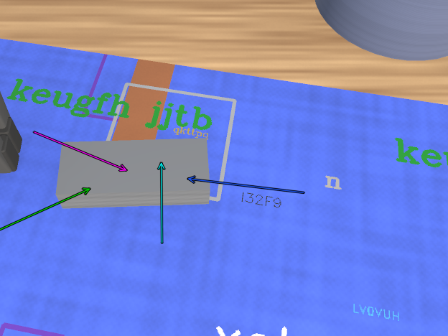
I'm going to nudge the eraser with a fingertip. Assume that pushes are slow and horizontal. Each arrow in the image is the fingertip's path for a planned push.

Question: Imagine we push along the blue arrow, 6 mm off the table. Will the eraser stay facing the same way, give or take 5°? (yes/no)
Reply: yes
